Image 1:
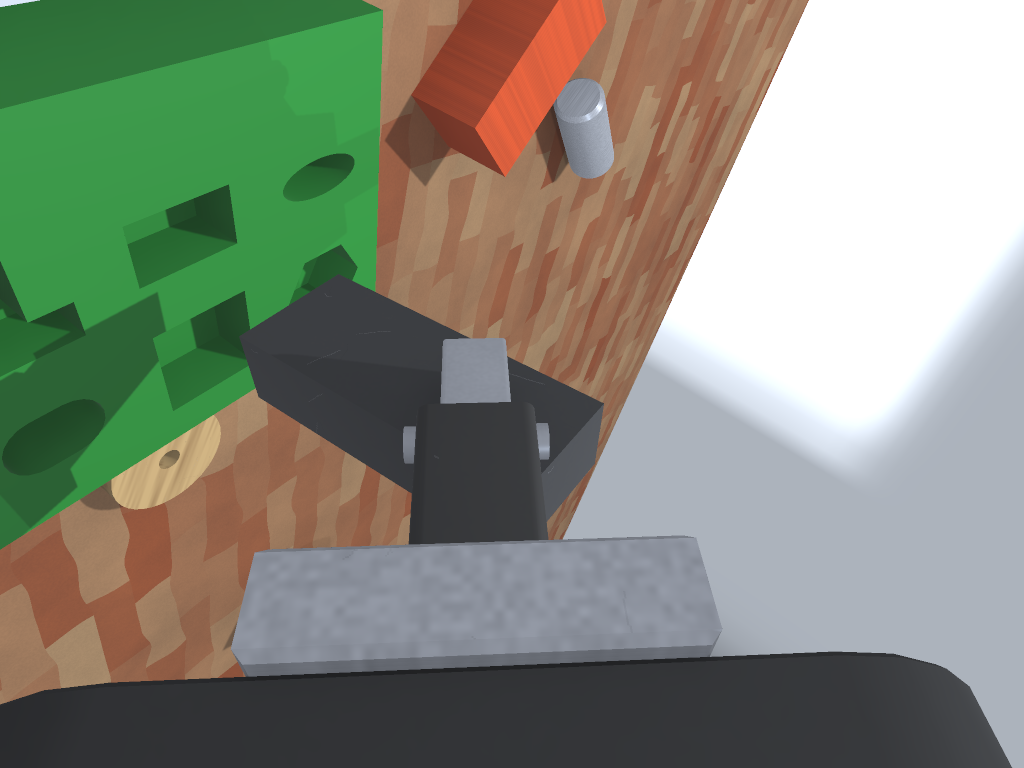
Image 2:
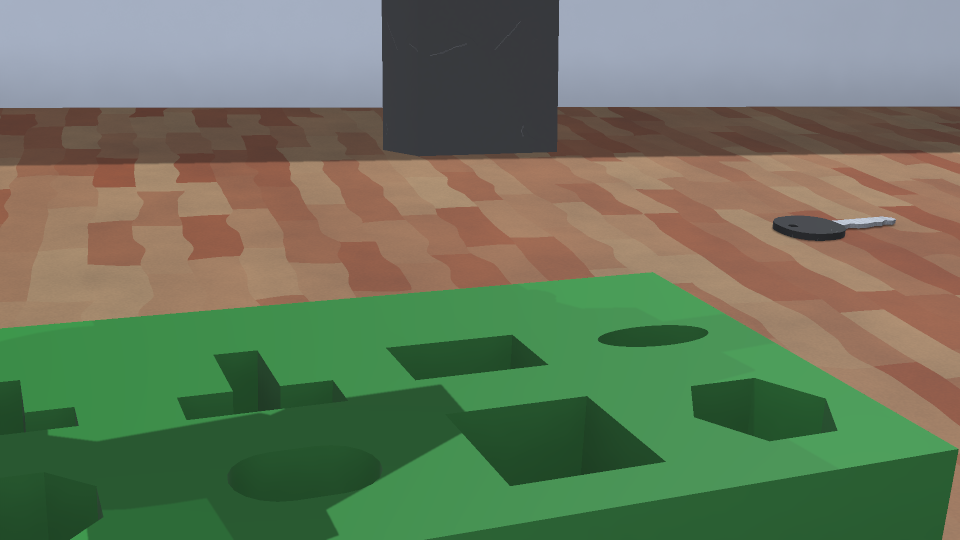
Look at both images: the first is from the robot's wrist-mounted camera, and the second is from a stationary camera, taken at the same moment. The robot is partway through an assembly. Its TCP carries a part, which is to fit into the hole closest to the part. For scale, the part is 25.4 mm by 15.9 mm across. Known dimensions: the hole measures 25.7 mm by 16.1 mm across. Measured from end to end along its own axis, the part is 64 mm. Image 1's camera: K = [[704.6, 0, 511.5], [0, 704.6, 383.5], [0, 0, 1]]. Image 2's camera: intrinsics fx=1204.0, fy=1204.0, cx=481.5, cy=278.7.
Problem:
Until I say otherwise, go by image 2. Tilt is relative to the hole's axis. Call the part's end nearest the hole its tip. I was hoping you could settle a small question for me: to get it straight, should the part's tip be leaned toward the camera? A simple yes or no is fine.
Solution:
No
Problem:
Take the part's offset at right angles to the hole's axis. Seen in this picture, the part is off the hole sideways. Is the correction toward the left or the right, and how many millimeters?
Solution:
Toward the right, 1.1 mm
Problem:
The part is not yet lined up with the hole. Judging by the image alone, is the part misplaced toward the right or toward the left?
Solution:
Toward the left
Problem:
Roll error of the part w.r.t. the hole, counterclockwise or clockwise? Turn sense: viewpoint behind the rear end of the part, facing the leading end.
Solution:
Counterclockwise
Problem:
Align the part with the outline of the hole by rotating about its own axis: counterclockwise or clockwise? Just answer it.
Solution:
Clockwise
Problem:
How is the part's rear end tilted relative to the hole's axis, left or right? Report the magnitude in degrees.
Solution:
Left, 3°
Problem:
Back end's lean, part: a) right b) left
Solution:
b
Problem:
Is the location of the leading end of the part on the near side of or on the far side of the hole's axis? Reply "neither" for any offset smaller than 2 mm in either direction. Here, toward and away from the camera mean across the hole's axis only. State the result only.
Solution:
Near side
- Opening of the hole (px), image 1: [184, 235]
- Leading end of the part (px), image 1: [299, 334]
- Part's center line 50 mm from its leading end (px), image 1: [495, 443]
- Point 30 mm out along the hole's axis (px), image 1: [277, 300]
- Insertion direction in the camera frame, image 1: [-0.79, -0.52, 0.32]
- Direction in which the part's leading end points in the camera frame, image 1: [-0.81, -0.41, 0.41]
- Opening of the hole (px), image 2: [466, 356]
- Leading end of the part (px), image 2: [469, 150]
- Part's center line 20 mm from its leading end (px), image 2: [469, 31]
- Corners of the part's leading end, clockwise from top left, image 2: [383, 150], [514, 146], [557, 151], [418, 156]
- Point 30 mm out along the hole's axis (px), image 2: [473, 197]
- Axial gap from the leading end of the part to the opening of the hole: 38.8 mm
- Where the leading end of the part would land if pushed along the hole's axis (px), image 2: [459, 361]
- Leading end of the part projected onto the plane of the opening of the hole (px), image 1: [178, 248]
